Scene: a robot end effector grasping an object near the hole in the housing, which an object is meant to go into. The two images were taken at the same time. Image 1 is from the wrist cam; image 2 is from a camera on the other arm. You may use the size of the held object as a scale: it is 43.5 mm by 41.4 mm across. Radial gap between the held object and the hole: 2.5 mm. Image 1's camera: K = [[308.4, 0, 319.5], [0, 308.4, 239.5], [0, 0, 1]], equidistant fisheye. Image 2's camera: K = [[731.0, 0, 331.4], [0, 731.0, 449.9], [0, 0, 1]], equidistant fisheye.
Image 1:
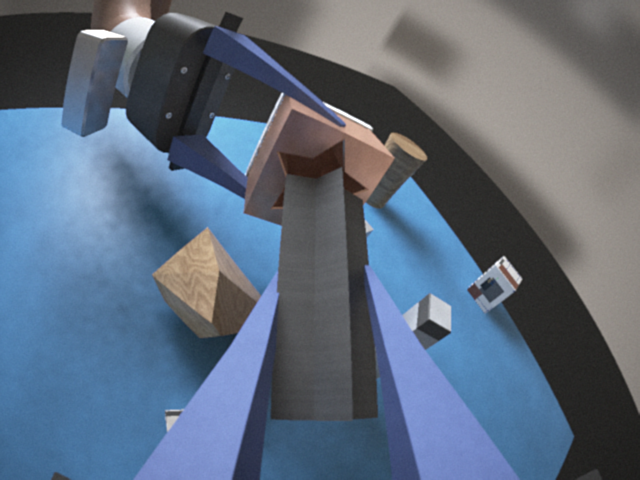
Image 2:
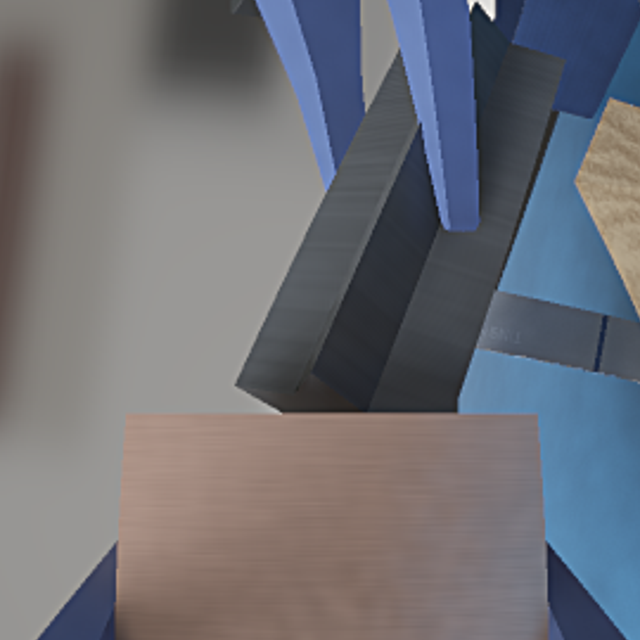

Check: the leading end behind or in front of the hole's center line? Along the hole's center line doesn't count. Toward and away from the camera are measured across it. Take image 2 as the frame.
Behind

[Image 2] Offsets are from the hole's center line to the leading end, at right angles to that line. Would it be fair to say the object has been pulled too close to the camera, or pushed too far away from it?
pushed

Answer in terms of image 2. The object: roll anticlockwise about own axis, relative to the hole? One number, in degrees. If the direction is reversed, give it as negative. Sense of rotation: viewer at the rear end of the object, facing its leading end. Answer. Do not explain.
3

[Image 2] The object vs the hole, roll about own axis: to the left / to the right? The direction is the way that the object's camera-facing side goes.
Right

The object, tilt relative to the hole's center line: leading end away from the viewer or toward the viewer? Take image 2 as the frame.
Toward

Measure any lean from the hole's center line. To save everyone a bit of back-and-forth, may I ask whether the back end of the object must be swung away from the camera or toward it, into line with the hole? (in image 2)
Toward

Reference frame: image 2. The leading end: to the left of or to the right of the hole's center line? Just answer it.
Right

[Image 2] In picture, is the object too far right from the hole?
Yes
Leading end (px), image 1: (320, 195)
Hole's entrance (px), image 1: (317, 184)
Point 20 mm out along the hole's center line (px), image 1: (323, 204)
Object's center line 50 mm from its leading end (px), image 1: (320, 284)
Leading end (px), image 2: (341, 426)
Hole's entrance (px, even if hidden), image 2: (331, 460)
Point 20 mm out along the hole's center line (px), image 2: (331, 362)
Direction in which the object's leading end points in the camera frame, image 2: [-0.36, 0.89, -0.27]
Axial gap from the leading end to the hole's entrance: 7.1 mm
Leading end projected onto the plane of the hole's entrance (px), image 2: (341, 462)
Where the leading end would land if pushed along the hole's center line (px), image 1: (318, 188)
